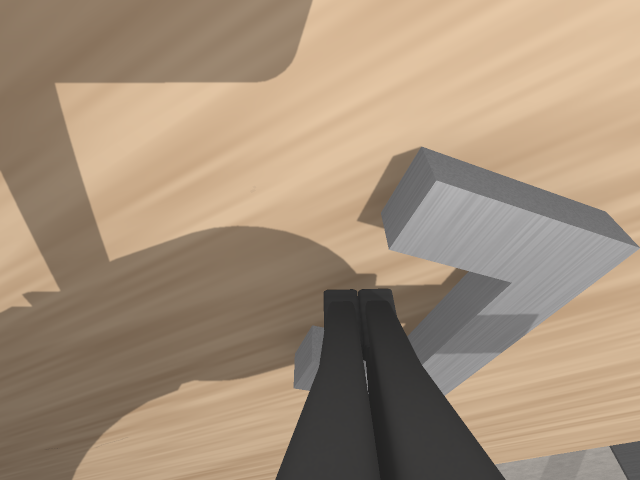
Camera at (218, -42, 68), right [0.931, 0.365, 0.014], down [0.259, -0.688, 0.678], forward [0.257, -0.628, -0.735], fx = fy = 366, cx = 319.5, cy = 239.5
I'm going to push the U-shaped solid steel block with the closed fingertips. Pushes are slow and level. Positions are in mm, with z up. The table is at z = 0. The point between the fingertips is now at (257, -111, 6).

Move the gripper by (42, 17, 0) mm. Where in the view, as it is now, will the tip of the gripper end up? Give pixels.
(525, 294)

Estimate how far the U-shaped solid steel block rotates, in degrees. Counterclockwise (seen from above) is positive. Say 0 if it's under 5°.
-16
